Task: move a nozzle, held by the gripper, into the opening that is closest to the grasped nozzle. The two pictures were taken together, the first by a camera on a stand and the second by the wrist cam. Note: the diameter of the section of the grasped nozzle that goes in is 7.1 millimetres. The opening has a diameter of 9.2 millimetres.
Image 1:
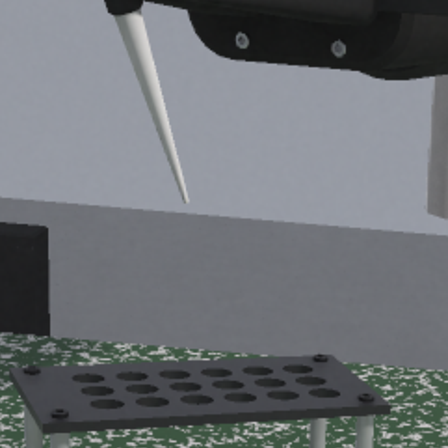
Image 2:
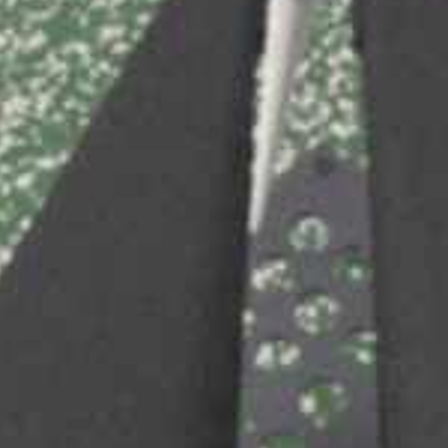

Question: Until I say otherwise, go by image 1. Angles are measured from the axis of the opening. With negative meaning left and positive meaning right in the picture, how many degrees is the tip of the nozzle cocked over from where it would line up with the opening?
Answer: 17°

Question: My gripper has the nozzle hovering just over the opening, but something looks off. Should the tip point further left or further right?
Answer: Further left.

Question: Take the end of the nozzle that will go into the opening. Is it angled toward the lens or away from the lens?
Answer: Away from the lens
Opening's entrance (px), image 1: [185, 386]
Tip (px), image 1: [186, 202]
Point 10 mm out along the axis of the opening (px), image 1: [185, 352]
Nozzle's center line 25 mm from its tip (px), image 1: [158, 113]
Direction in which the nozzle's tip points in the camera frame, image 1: [0.20, 0.85, 0.49]
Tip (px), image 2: [255, 228]
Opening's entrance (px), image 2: [277, 357]
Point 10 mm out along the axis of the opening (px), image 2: [273, 338]
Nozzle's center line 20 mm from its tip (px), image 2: [270, 136]
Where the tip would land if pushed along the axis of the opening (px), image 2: [276, 354]
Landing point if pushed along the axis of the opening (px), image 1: [184, 387]
